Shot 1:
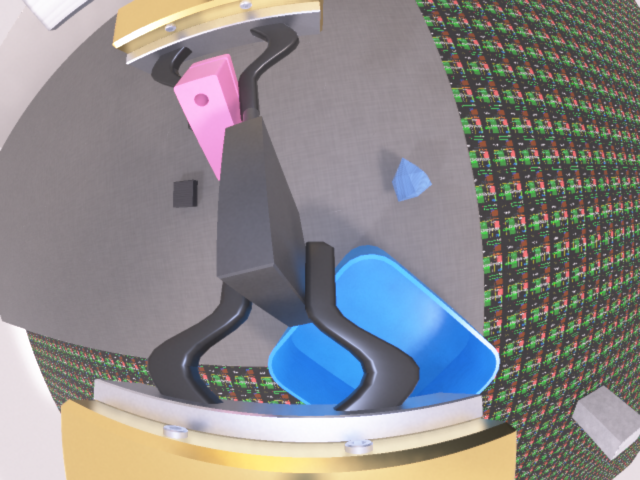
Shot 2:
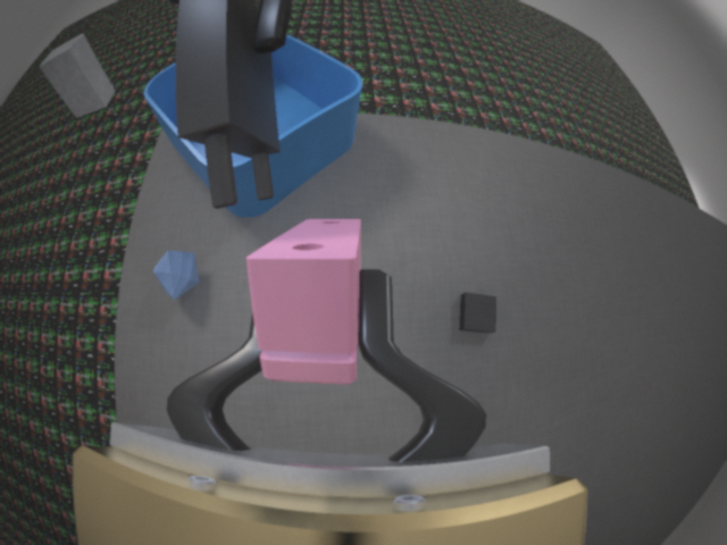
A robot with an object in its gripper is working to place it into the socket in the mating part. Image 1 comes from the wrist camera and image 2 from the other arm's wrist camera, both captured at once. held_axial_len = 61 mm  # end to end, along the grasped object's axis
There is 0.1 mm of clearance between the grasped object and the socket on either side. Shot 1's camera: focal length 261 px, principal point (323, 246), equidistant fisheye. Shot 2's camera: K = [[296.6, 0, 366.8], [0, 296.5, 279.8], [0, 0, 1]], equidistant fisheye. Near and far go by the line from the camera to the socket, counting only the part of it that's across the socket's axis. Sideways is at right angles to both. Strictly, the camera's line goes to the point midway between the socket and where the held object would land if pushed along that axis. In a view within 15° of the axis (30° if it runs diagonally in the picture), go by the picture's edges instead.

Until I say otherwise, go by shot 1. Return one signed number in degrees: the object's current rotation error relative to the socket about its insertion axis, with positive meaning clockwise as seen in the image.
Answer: -5
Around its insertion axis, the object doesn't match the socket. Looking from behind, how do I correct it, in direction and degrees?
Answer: Clockwise by 5°
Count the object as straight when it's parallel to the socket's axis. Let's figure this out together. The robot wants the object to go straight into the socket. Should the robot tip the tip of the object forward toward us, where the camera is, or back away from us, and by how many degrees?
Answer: Forward toward us, 3 degrees.
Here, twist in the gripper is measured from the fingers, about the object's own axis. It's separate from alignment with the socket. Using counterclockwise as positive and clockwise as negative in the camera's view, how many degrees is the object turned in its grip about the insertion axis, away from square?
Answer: +10°
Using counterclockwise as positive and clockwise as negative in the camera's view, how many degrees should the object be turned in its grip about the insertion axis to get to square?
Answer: -10°
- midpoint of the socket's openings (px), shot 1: (216, 135)
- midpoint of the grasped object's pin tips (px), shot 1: (266, 150)
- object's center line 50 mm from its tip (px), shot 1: (278, 269)
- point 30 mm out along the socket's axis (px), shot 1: (199, 191)
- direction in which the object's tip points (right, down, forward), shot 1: [-0.19, -0.86, 0.48]
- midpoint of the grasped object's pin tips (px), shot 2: (250, 202)
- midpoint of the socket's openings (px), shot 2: (322, 231)
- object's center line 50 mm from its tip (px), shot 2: (236, 33)
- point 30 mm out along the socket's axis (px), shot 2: (322, 103)
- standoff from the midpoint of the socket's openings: 7.1 mm
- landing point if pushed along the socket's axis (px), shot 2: (251, 229)
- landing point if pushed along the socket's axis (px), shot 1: (267, 138)
